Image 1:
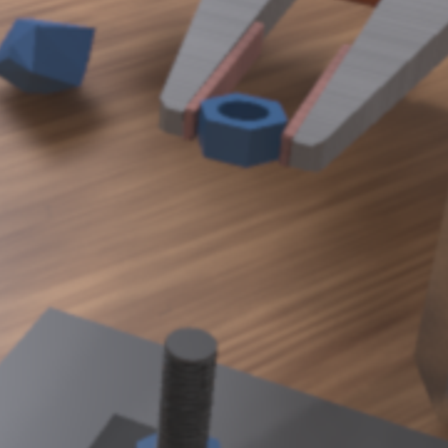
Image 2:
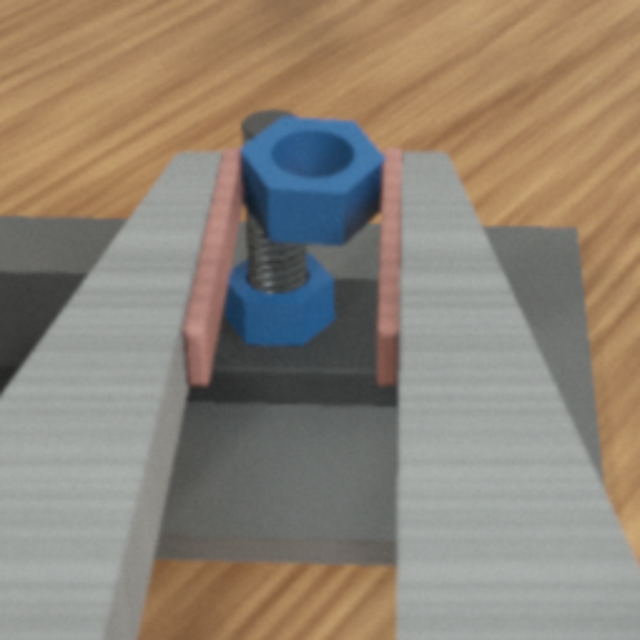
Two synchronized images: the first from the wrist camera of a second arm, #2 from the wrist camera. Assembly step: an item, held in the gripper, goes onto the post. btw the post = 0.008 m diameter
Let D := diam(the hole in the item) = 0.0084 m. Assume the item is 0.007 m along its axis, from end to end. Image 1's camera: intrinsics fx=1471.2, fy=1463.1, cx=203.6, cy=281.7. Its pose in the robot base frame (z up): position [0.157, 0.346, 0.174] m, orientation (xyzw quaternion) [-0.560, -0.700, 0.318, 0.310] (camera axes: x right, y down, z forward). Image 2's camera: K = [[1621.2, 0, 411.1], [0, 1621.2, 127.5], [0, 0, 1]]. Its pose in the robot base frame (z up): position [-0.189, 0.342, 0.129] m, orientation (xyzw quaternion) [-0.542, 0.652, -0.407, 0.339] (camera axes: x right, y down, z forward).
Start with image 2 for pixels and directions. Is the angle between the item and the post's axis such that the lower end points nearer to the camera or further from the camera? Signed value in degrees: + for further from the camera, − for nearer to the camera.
8
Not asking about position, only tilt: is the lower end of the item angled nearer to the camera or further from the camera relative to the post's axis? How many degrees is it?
8° further
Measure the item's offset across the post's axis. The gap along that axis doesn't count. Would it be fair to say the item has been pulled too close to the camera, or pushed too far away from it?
pulled
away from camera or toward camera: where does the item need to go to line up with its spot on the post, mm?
away from camera, 39.1 mm
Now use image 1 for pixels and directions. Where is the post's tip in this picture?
(191, 343)
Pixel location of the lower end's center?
(239, 149)
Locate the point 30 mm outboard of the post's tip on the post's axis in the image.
(208, 168)
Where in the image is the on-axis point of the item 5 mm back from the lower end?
(242, 121)
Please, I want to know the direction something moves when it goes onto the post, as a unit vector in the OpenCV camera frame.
[-0.08, 0.79, 0.61]
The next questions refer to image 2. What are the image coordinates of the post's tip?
(271, 121)
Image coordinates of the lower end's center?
(312, 207)
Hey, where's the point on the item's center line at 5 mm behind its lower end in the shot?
(312, 168)
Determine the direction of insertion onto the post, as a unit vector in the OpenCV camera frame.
[0.00, 0.90, 0.44]
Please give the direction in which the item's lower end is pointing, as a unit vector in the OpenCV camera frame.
[-0.05, 0.83, 0.56]
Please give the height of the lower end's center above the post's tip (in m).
0.0088
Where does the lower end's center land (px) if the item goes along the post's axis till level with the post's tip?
(314, 281)
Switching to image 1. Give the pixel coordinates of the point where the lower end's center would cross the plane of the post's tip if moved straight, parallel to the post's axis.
(234, 195)
